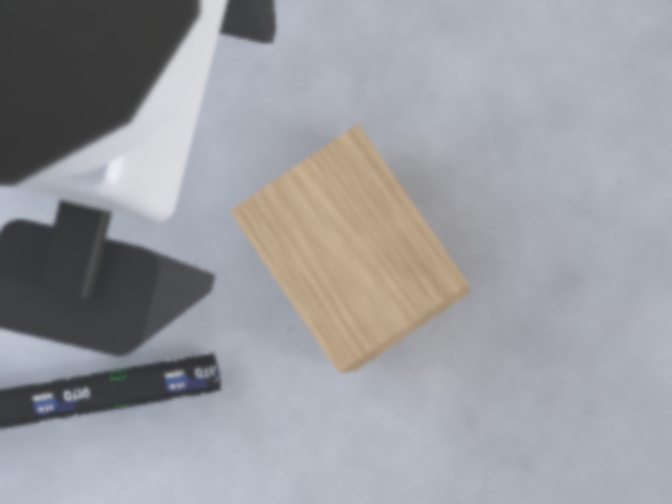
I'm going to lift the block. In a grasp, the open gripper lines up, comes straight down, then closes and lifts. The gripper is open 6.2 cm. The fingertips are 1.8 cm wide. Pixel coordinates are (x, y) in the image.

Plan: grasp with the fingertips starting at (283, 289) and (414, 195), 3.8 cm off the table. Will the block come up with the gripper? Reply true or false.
true
